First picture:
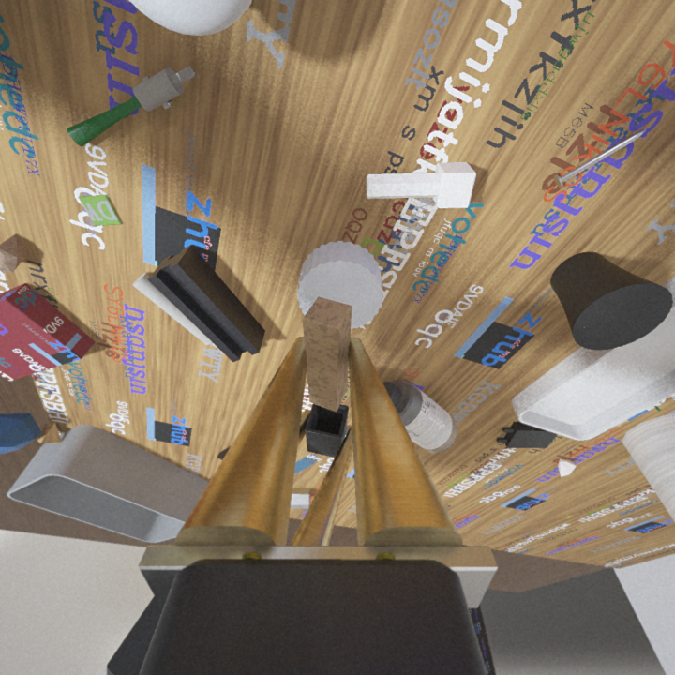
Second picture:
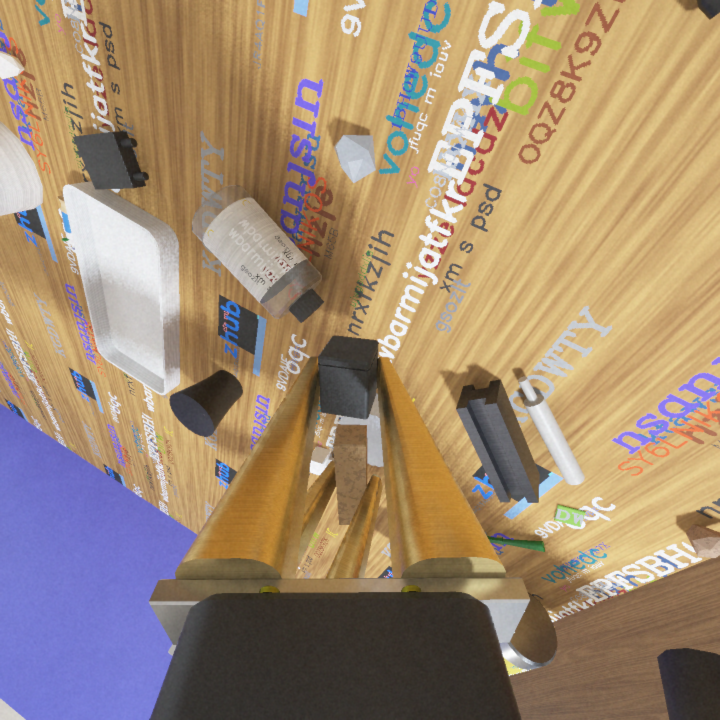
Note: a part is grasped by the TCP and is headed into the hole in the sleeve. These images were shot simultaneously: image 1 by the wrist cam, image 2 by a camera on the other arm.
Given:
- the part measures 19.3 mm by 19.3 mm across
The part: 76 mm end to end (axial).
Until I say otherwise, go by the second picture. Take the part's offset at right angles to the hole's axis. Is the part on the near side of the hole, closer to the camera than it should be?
No

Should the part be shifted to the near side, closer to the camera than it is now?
Yes

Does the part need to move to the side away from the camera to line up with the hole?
No

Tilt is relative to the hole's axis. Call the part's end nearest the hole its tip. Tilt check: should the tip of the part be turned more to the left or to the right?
right
